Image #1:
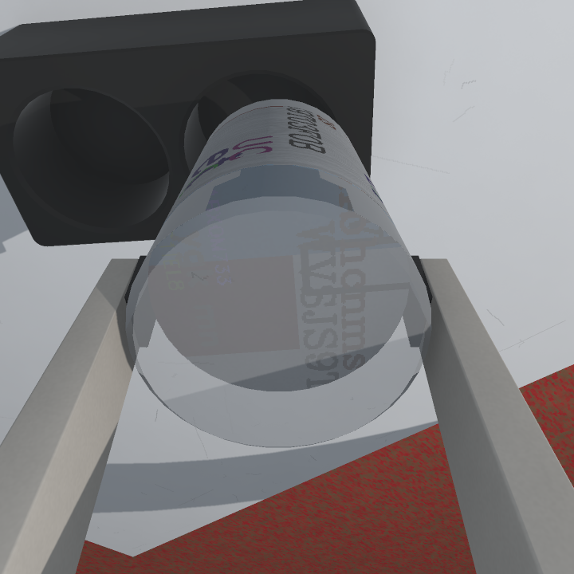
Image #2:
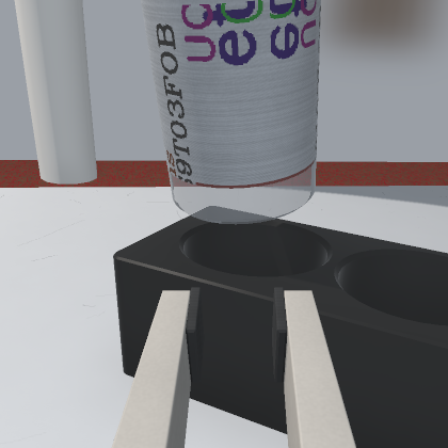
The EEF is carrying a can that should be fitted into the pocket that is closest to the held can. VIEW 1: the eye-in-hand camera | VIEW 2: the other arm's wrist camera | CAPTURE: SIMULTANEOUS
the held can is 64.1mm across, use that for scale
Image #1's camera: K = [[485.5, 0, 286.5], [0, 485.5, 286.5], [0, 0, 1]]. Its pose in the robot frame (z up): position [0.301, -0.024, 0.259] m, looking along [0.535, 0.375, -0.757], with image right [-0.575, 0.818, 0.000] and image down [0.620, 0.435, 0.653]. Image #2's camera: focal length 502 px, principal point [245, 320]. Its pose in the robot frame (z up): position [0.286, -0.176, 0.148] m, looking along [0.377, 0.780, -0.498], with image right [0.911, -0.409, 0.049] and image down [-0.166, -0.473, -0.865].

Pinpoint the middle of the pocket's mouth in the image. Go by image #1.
[260, 155]
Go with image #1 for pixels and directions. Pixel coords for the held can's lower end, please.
[279, 182]
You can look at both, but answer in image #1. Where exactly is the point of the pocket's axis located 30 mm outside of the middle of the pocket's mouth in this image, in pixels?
[257, 190]
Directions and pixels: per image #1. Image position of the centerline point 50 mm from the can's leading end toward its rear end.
[279, 232]
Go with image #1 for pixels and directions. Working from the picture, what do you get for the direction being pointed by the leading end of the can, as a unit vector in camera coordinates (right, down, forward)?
[-0.01, -0.50, 0.87]
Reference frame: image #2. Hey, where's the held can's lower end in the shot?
[243, 192]
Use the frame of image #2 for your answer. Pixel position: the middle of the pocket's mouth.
[255, 244]
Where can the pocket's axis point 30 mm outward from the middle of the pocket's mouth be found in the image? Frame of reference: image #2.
[259, 179]
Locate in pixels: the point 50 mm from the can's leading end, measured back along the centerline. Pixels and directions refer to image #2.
[235, 72]
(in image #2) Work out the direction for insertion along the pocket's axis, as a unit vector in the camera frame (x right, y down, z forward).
[-0.05, 0.87, 0.50]
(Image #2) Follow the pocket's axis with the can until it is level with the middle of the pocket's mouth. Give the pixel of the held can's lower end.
[241, 239]
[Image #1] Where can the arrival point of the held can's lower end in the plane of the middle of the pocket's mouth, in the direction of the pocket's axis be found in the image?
[279, 157]
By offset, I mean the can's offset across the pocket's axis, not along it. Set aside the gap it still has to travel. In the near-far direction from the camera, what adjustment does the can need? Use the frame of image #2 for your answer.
Move it nearer the camera.
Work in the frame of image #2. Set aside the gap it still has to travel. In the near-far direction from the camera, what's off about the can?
It's too far from the camera.
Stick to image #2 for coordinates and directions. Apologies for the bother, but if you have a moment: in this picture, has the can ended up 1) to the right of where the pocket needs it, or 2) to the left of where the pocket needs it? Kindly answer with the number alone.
2
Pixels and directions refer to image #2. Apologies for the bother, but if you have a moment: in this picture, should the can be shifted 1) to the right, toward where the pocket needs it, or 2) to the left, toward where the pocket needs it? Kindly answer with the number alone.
1
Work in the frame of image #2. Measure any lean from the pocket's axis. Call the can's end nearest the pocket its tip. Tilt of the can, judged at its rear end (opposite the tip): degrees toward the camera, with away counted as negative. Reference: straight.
9.0°
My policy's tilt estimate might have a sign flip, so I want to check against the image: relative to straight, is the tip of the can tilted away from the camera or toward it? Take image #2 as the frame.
The tip is tilted away from the camera.
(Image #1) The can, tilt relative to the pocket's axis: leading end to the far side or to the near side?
Far side
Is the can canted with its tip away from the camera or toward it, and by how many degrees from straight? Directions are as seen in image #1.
Tip away from the camera, 10.8°
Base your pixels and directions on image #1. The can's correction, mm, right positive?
-8.3 mm
